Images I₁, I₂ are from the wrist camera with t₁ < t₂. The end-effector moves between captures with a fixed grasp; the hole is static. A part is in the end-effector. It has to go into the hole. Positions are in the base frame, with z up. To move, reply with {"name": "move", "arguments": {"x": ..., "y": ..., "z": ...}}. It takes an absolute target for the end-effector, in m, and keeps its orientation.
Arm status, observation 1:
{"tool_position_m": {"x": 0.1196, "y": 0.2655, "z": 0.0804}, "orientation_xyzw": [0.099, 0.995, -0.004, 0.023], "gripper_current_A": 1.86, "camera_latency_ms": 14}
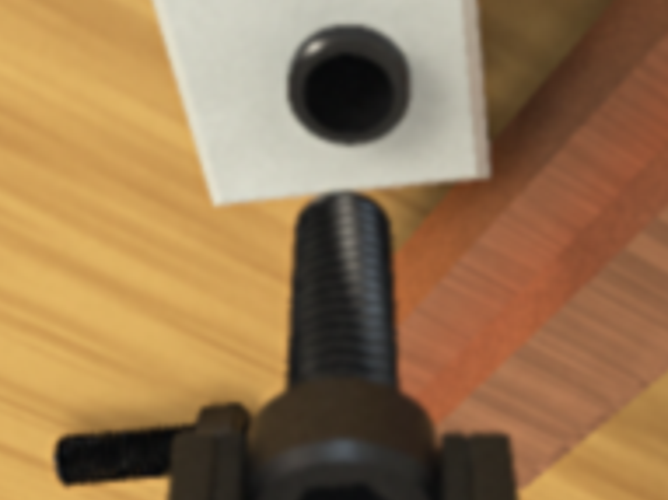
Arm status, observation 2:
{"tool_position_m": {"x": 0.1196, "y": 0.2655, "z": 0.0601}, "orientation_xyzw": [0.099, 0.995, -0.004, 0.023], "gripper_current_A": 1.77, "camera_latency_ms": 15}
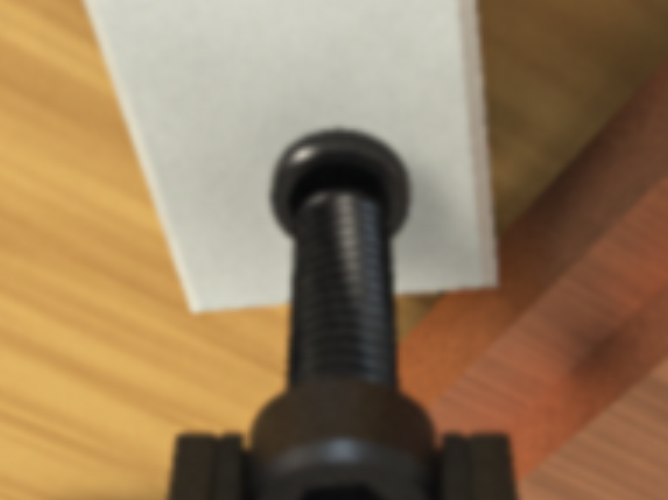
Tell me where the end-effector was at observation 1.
{"x": 0.1196, "y": 0.2655, "z": 0.0804}
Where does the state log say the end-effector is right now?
{"x": 0.1196, "y": 0.2655, "z": 0.0601}
